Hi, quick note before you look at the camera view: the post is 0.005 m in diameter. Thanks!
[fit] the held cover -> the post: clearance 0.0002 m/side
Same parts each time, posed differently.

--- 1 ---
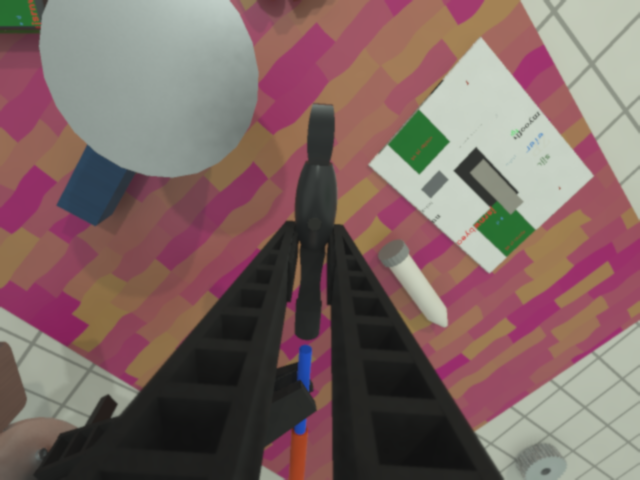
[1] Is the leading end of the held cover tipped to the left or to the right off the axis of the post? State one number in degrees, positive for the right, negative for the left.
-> 0
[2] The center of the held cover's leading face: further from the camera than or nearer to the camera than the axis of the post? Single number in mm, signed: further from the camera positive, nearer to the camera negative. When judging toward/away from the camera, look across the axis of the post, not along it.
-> 0

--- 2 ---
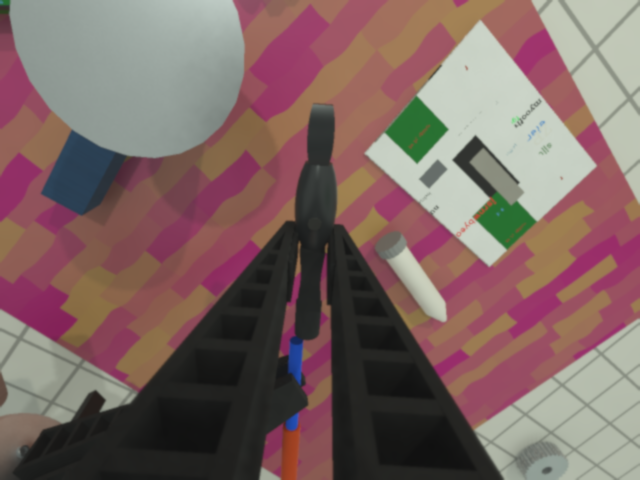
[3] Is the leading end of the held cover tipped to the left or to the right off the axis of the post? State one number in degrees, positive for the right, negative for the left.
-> 0
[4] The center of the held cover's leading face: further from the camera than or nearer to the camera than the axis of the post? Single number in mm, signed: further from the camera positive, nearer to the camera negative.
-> 4

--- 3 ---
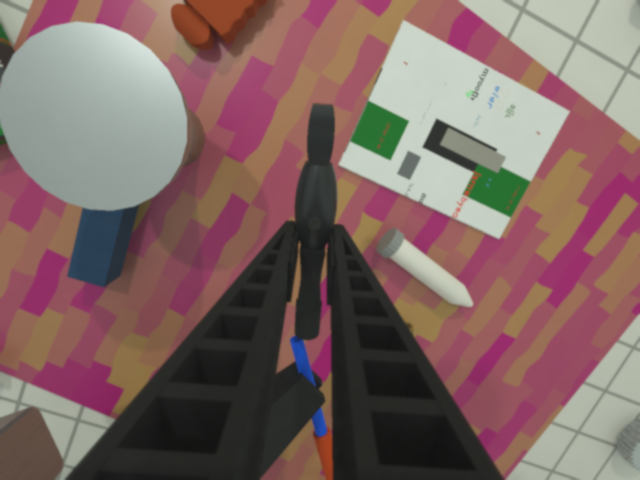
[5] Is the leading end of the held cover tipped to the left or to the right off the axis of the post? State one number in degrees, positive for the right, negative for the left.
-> -15
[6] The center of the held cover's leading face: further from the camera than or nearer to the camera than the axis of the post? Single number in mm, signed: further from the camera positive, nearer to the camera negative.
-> -2

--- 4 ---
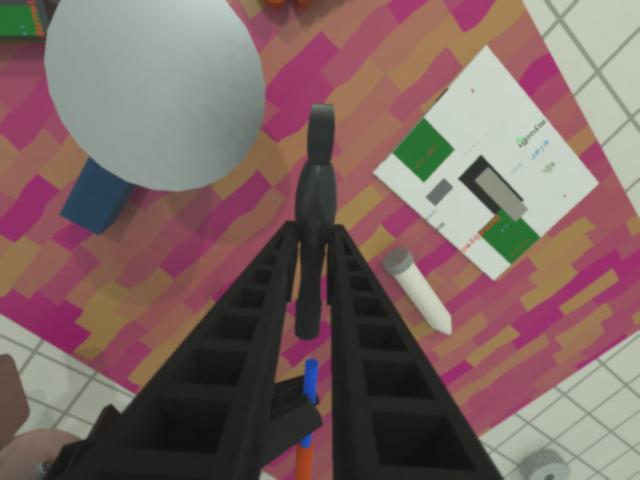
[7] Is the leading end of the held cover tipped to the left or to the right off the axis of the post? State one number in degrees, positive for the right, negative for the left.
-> 0
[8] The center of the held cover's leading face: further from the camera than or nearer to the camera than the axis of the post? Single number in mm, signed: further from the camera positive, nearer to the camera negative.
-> 3

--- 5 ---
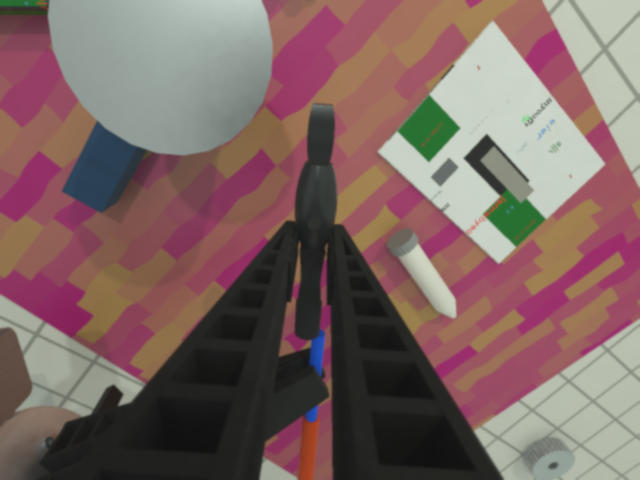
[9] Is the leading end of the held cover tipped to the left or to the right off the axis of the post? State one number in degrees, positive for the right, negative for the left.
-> 0
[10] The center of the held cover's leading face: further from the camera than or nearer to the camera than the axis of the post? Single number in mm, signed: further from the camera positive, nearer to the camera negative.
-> 0
